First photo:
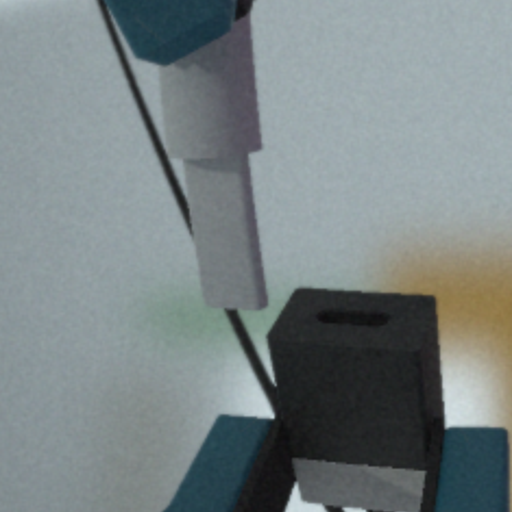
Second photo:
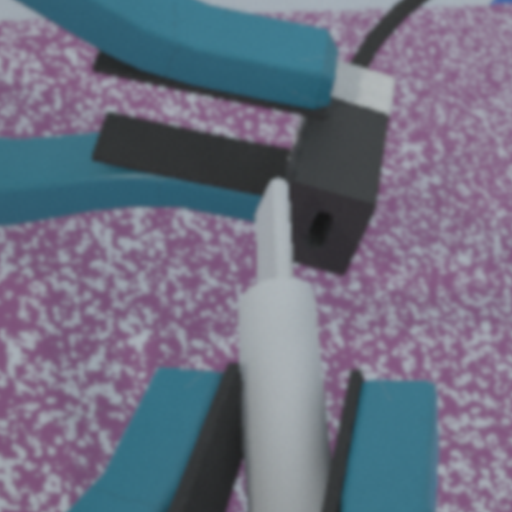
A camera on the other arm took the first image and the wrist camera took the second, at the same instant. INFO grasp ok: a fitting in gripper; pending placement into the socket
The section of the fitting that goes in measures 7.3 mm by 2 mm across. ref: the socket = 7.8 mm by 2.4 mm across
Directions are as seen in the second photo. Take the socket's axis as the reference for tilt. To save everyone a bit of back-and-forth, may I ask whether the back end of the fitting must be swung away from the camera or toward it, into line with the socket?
Away
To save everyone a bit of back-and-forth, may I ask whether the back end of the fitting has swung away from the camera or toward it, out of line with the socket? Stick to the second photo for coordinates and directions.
Toward
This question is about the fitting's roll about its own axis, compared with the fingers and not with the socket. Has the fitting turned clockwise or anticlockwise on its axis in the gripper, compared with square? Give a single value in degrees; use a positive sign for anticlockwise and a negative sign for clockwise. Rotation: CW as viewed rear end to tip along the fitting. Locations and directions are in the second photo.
-27
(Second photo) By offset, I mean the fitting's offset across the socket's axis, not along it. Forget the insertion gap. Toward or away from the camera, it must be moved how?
Away from the camera
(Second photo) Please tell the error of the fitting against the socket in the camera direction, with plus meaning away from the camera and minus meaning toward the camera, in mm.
-10 mm
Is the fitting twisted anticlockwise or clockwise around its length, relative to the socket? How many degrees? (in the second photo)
clockwise, 7 degrees
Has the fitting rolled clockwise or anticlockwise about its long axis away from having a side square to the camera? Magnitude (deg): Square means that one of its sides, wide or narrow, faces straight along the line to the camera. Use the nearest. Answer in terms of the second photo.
clockwise, 20 degrees
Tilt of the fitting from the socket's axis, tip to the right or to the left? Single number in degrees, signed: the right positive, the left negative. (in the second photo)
-12
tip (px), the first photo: (236, 305)
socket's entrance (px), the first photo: (353, 317)
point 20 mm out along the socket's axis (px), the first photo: (334, 142)
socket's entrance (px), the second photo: (319, 231)
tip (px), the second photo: (271, 198)
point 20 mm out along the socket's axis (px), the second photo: (295, 362)
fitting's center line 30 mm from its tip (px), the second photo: (284, 423)
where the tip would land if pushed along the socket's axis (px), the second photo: (279, 167)
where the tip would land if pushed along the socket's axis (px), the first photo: (244, 347)
